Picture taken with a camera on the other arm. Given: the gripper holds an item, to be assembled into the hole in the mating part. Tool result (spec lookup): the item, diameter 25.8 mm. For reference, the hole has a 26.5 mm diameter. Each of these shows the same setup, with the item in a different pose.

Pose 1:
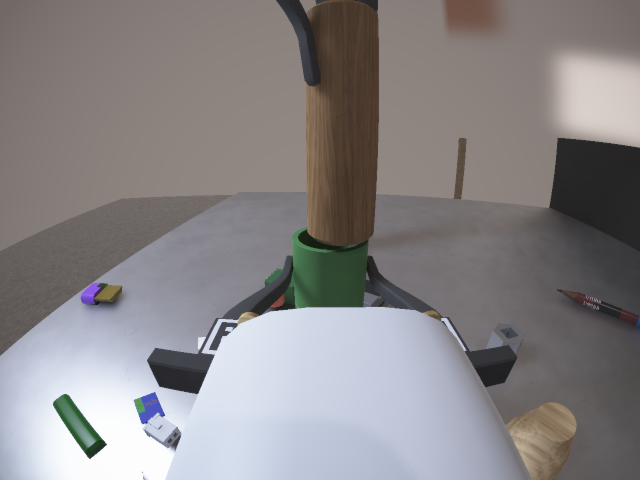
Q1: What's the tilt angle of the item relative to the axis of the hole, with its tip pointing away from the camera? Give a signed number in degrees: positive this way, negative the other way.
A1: 0
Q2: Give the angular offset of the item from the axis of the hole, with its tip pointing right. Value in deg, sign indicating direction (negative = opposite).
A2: 0
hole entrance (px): (330, 236)

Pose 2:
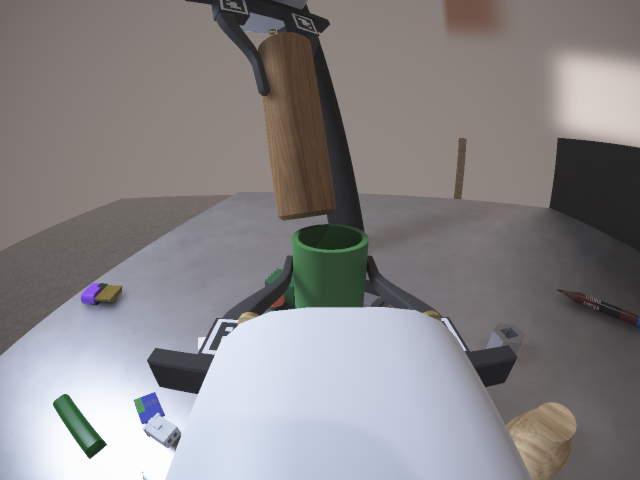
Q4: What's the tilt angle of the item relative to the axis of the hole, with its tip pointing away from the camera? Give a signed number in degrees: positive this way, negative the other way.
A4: -16
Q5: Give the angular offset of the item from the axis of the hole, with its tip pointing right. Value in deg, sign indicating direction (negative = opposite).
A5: 8
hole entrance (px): (330, 236)
